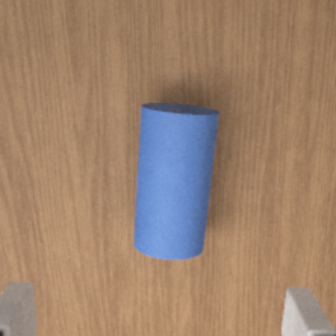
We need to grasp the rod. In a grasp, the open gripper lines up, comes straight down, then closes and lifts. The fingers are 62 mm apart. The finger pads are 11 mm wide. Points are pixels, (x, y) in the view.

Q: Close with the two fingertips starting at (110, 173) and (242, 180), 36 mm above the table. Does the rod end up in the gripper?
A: No.
